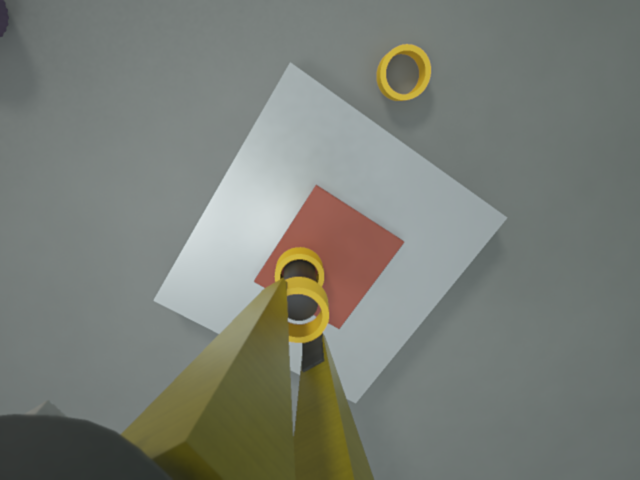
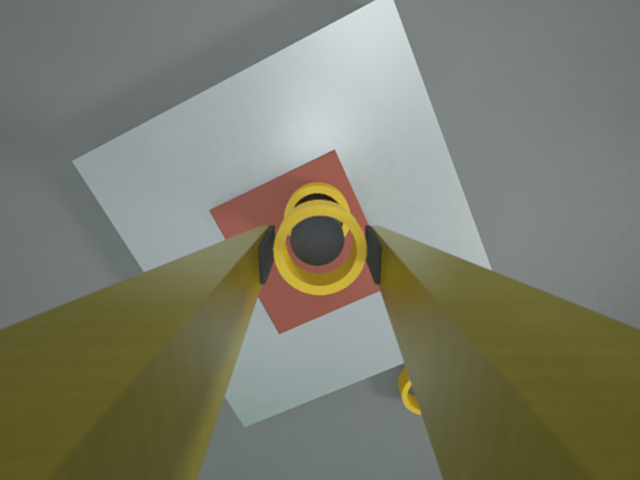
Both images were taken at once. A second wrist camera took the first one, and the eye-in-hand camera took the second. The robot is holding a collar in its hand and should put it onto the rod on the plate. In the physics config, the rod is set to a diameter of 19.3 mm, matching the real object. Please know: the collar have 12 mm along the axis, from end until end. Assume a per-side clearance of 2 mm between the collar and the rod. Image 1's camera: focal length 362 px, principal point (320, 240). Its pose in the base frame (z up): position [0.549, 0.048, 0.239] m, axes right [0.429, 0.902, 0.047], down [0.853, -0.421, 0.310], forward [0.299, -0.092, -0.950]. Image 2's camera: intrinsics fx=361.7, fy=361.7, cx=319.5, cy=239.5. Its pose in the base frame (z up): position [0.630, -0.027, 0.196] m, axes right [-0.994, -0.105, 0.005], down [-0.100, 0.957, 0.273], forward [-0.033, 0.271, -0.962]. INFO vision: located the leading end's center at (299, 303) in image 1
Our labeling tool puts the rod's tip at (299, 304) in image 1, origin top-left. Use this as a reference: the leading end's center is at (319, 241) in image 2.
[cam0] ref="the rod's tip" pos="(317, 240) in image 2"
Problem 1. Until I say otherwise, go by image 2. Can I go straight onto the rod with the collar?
Yes. It's lined up and straight, so guide it straight on.
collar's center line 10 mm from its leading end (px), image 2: (320, 249)
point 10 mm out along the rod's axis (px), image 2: (317, 248)
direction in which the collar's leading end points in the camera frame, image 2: [-0.03, -0.24, 0.97]
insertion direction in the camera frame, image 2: [0.00, -0.27, 0.96]
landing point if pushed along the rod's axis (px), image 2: (319, 241)
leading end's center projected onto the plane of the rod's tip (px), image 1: (299, 302)
